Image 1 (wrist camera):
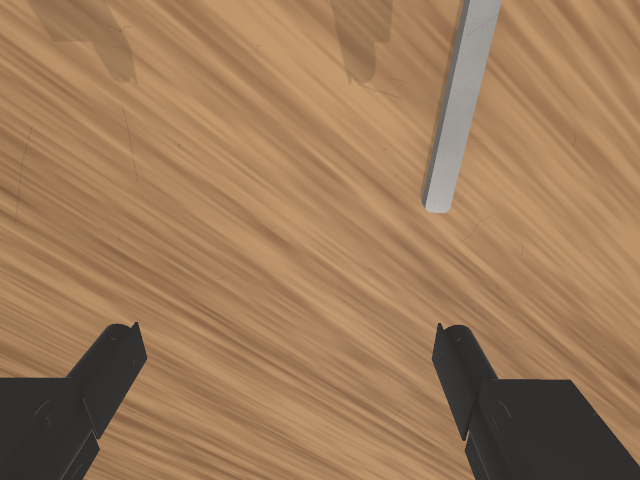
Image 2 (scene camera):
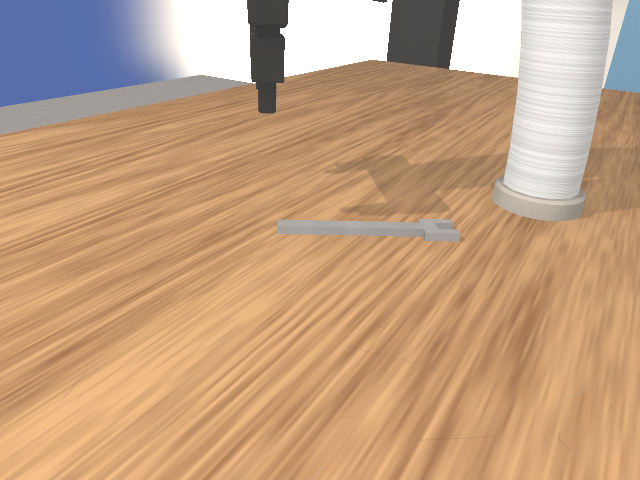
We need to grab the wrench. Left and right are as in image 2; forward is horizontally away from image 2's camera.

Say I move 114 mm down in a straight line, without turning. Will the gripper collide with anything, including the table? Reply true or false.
true
